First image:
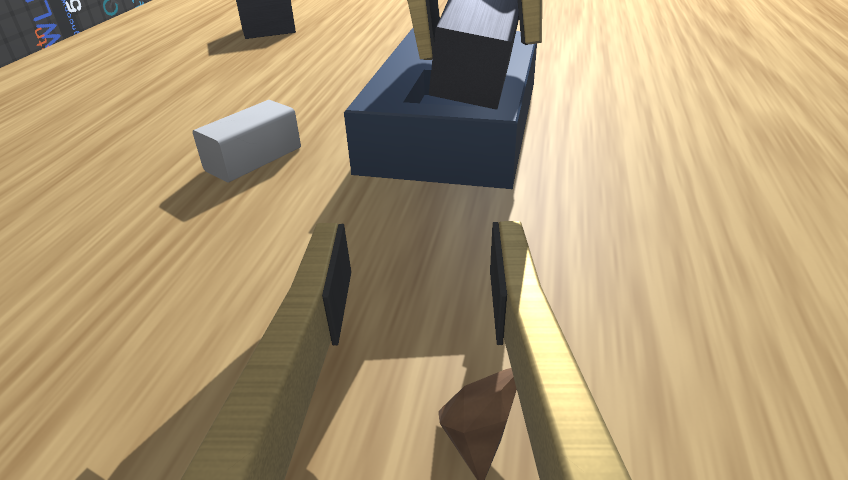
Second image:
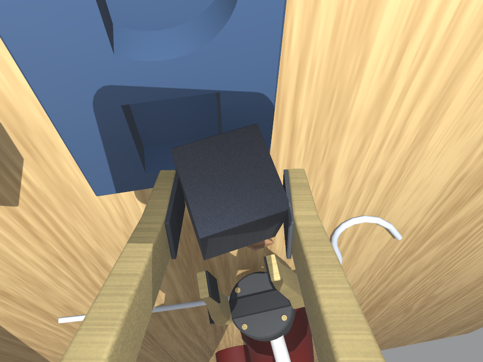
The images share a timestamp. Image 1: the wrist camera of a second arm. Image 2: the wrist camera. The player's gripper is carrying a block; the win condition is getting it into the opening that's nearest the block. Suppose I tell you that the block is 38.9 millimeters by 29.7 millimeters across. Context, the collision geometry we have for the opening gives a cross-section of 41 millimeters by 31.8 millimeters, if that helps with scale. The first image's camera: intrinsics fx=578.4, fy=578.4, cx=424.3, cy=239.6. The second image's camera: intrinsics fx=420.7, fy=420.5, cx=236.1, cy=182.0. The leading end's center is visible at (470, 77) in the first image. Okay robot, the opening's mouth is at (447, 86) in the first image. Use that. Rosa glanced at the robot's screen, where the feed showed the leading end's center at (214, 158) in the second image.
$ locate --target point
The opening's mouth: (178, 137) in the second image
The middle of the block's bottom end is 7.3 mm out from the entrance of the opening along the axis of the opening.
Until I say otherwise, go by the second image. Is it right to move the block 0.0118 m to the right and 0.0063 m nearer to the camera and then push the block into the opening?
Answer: Not yet. That move goes the wrong way. Swing the block's back end 9° to the left and 11° nearer to the camera, pivoting on its leading end. Shift the block 0.0118 m to the left and 0.0063 m nearer to the camera. Then slide it straight in.
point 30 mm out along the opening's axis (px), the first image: (446, 19)
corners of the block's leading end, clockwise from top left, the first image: (447, 48), (509, 61), (497, 110), (428, 95)
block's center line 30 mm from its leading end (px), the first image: (481, 13)
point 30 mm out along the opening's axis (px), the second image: (188, 209)
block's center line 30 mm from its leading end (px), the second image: (241, 234)
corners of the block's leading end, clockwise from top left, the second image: (170, 147), (257, 122), (248, 166), (180, 187)
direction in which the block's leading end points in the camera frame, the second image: [-0.33, -0.89, 0.31]
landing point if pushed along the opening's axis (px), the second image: (212, 142)
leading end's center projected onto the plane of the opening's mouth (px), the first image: (470, 93)
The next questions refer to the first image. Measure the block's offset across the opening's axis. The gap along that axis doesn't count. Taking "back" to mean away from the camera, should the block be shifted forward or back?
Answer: back
